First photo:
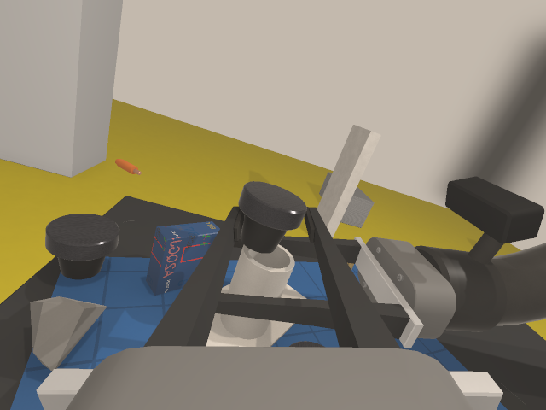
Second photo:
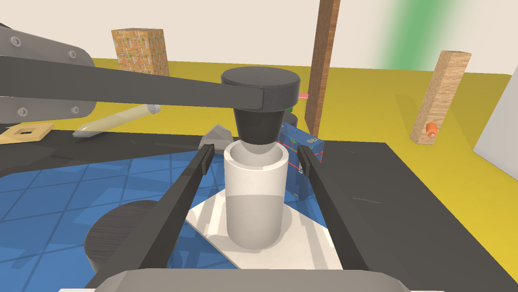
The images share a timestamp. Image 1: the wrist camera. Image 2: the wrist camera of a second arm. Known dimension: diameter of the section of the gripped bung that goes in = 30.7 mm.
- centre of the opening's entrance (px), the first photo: x=269, y=254
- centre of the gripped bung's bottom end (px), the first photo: x=258, y=242
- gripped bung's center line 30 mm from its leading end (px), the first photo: x=273, y=204
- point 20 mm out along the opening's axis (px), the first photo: x=278, y=229
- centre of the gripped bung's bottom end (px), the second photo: x=258, y=134
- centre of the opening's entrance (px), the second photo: x=256, y=152
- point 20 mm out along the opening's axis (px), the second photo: x=257, y=120
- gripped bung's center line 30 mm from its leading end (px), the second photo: x=260, y=86
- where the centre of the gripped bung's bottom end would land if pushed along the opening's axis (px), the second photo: x=258, y=143
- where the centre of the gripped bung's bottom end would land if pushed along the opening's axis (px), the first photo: x=255, y=250
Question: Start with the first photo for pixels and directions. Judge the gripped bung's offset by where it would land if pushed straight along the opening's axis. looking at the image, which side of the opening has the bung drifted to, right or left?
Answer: left
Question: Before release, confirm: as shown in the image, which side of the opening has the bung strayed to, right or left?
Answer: Left
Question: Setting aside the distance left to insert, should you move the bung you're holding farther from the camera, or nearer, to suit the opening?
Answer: Farther
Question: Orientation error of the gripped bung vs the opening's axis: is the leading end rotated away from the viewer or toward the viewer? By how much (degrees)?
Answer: toward, 1°
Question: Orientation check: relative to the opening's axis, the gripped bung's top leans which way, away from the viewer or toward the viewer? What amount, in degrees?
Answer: away, 1°
